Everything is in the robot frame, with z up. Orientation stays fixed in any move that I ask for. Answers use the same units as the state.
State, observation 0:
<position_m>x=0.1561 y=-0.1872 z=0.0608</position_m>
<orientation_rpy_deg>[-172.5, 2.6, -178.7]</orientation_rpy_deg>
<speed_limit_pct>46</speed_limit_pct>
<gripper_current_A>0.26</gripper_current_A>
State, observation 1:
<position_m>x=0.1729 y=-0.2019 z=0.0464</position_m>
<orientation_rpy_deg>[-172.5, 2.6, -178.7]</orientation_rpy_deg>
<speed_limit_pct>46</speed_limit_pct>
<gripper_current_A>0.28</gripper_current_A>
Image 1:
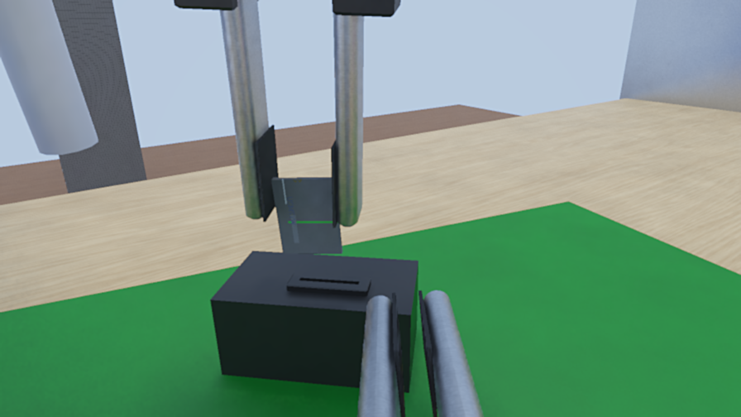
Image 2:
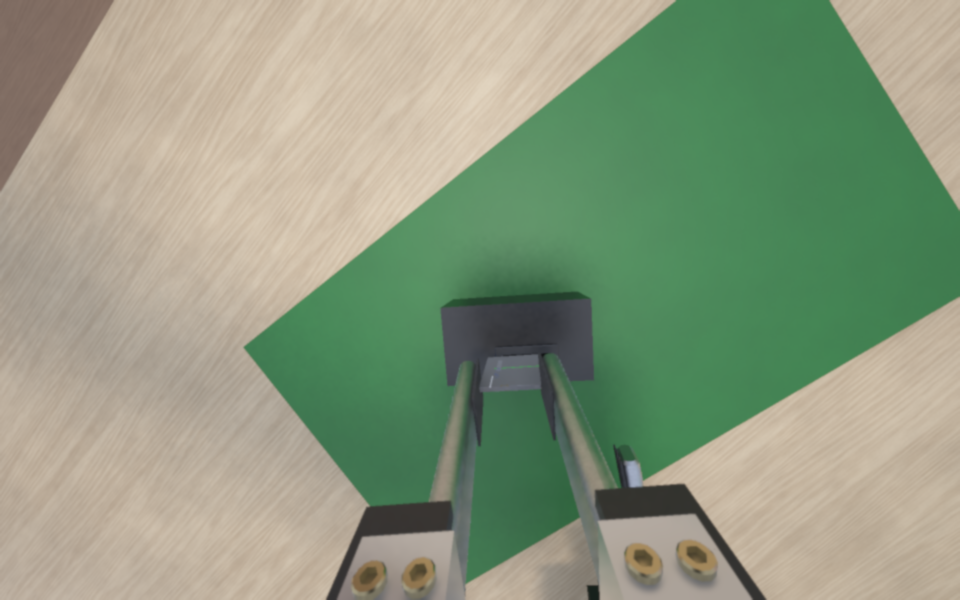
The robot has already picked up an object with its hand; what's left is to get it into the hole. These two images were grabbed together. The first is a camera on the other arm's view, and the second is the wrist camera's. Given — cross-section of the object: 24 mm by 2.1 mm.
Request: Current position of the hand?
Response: x=0.1729 y=-0.2019 z=0.0464

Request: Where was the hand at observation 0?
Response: x=0.1561 y=-0.1872 z=0.0608
